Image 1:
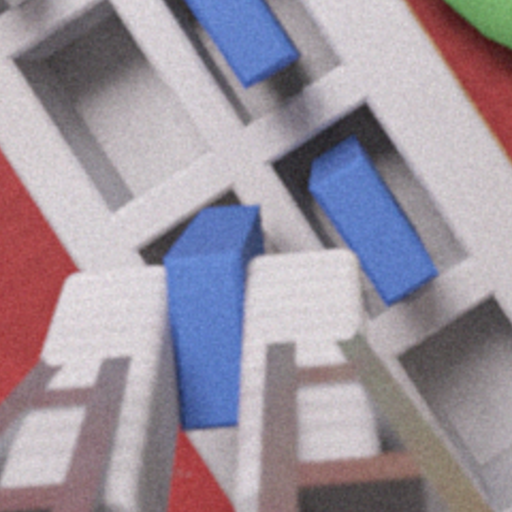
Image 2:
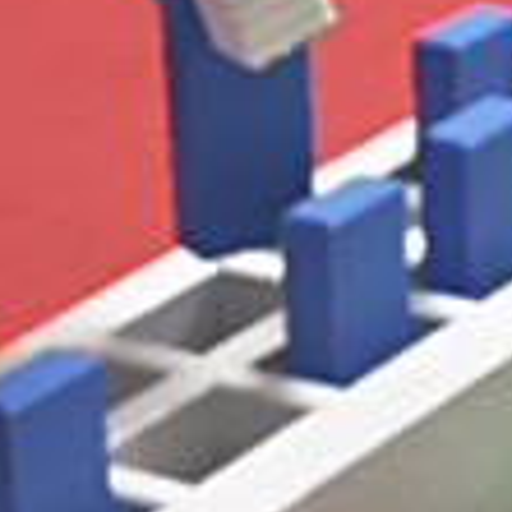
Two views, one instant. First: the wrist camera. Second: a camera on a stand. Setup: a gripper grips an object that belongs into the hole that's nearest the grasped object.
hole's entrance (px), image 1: (235, 298)
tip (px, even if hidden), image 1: (238, 271)
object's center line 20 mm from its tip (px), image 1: (224, 305)
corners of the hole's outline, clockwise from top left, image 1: (135, 252), (232, 188), (335, 345), (237, 408)
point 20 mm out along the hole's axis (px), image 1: (221, 335)
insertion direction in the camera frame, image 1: [0.03, 0.00, 1.00]
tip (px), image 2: (246, 245)
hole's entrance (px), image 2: (209, 307)
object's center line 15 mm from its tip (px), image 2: (240, 123)
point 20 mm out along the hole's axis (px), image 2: (199, 146)
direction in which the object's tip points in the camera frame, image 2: [0.02, 0.88, 0.47]
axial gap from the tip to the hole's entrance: 7.3 mm
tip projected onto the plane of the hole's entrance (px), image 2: (250, 303)
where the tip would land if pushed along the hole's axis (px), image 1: (242, 260)
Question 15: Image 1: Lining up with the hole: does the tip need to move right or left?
left
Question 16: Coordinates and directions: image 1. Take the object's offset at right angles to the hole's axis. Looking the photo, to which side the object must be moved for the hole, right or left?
Left
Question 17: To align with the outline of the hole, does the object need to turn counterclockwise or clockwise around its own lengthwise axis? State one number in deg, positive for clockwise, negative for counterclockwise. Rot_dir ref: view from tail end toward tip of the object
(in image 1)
-28
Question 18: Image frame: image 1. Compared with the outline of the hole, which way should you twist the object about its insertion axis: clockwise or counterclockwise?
Twist it counterclockwise.
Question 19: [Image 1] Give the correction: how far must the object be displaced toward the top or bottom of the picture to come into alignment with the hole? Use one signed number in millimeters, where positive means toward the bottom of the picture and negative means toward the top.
+4.7 mm
